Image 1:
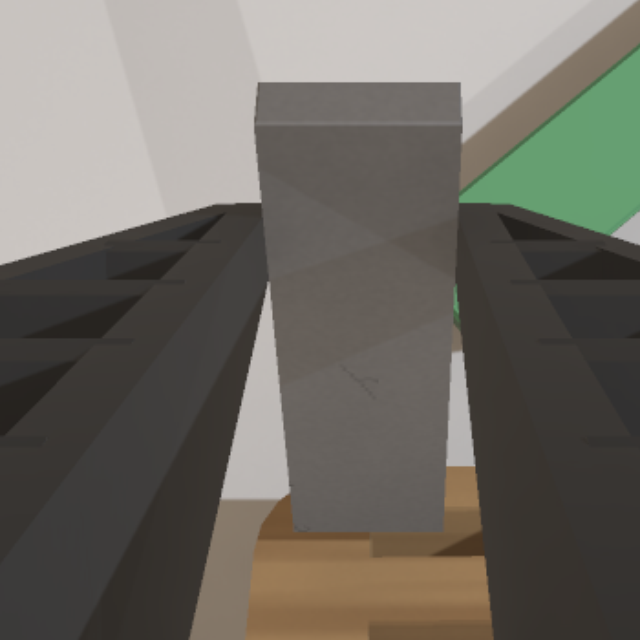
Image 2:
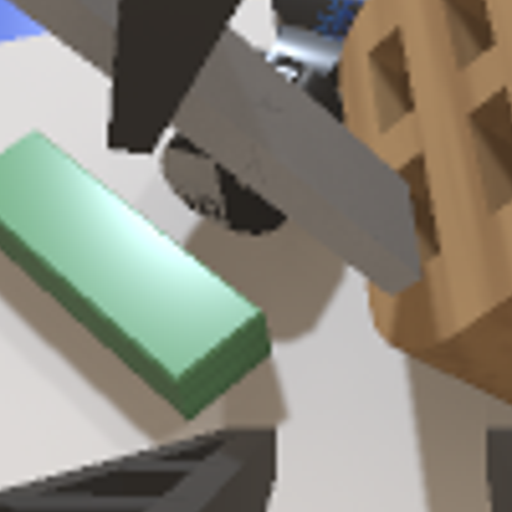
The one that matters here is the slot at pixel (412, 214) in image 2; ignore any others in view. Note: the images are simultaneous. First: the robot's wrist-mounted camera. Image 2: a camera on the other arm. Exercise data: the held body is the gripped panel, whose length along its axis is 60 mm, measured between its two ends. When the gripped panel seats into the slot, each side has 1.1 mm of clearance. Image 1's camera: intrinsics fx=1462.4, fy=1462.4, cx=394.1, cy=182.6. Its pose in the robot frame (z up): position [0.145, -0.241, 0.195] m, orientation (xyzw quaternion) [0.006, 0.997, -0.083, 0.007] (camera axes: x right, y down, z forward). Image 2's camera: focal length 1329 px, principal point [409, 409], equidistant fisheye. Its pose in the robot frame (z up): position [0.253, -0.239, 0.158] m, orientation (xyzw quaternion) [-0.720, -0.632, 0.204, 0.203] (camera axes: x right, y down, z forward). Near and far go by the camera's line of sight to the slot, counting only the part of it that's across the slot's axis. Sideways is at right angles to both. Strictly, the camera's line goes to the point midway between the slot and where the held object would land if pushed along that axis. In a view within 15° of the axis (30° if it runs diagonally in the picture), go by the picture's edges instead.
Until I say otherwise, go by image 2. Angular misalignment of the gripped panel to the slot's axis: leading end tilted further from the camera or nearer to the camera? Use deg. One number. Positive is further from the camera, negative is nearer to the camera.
4.7
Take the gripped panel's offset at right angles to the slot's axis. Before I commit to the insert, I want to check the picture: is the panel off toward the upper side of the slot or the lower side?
It's off toward the lower side in the picture.
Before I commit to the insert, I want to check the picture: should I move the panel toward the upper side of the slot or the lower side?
Move it toward the upper side in the picture.
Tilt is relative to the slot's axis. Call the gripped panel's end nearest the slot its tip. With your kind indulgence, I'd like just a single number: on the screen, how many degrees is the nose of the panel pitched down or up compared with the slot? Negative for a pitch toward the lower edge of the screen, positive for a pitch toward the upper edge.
-8.2°
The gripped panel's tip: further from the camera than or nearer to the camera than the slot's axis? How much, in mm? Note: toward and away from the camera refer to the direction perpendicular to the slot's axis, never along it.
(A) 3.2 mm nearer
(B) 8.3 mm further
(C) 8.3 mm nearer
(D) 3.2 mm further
C
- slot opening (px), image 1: [451, 531]
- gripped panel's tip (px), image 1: [368, 513]
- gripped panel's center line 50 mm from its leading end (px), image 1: [360, 189]
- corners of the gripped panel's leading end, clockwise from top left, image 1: [296, 493], [442, 493], [443, 533], [294, 533]
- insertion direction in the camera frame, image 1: [0.02, 0.79, 0.61]
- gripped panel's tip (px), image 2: [400, 239]
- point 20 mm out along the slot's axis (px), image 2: [293, 145]
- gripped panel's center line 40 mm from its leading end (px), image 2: [167, 46]
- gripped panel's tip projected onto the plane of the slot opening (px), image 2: [433, 257]
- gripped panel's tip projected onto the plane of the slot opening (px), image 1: [370, 547]
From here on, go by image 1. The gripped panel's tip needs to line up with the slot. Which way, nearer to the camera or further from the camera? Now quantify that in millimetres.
further, 2.1 mm
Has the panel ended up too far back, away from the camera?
No
